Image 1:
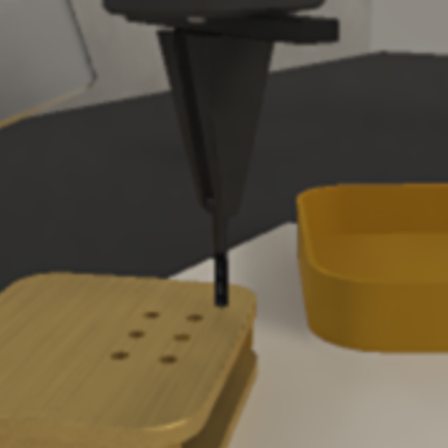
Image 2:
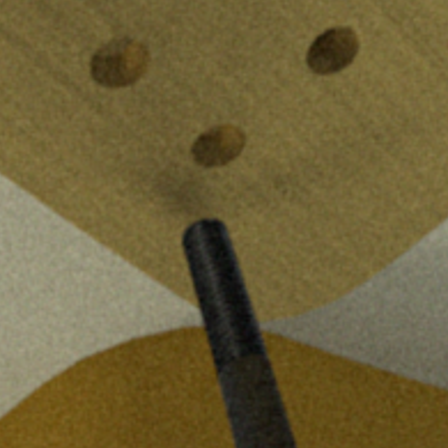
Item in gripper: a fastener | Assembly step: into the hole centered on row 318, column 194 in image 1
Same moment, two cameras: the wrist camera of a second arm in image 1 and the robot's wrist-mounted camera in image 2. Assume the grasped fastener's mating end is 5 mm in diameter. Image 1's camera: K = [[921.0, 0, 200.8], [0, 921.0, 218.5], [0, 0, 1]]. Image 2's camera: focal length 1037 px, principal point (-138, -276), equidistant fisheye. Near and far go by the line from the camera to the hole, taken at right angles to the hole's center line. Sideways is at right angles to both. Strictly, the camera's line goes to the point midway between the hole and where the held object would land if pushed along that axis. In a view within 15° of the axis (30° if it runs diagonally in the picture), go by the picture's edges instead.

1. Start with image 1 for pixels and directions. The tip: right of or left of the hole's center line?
right
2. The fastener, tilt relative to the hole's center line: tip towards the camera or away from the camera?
away
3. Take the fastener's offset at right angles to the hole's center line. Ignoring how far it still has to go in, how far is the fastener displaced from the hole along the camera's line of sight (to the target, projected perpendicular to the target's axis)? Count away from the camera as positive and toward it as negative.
+4.5 mm
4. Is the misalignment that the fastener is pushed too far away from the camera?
Yes
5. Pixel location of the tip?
(221, 304)
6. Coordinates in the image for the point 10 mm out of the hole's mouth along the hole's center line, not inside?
(193, 288)
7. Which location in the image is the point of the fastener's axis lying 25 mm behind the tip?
(220, 231)
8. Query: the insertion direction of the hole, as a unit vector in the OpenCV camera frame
[0.03, 0.96, 0.28]
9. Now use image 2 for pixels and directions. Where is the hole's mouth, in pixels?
(218, 145)
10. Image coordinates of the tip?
(203, 234)
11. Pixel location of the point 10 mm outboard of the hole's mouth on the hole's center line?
(246, 213)
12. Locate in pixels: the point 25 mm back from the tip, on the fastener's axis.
(260, 427)
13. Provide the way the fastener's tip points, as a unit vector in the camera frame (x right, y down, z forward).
[0.06, -0.27, 0.96]
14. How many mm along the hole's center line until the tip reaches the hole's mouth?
2.4 mm
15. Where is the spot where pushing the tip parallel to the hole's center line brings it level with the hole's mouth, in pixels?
(198, 218)
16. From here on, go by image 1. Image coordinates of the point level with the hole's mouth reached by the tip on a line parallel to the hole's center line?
(221, 312)
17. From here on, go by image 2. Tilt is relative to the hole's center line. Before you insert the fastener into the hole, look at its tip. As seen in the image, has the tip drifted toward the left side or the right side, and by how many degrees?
The right side, 2 degrees
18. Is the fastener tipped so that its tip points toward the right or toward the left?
Its tip points toward the right.
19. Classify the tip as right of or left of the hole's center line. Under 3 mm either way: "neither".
left
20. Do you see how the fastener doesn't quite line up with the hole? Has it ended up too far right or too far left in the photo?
It's ended up too far left.
